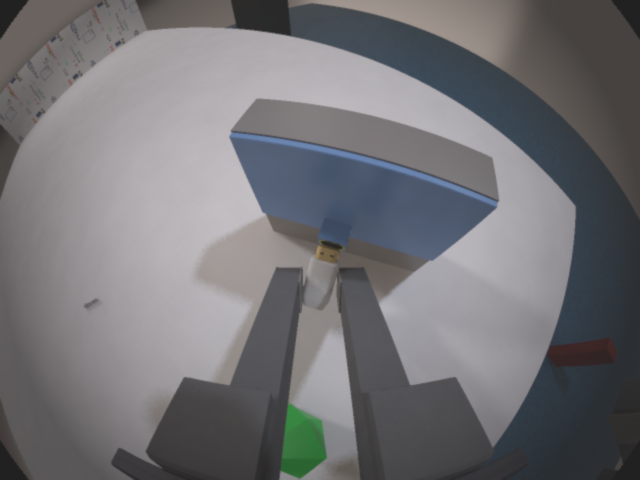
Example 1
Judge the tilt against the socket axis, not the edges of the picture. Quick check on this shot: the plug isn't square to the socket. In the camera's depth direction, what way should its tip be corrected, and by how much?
Away from the camera, 32.2°
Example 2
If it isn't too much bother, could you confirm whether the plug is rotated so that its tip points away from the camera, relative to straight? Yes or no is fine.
No
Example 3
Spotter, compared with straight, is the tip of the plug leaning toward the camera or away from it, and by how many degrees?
Toward the camera, 32.2°
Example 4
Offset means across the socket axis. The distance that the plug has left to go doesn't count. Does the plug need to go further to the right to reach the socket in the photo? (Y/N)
Y
